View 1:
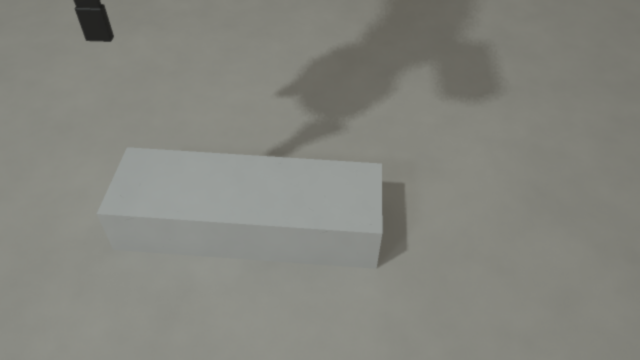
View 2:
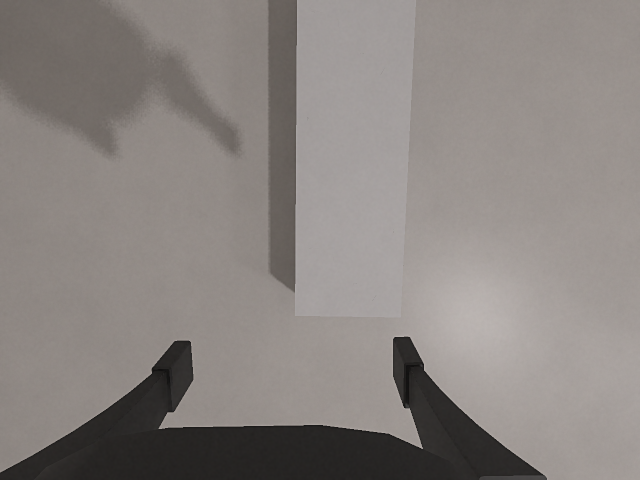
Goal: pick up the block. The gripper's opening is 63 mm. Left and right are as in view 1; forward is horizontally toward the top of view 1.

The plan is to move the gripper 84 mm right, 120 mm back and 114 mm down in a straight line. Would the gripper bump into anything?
No.
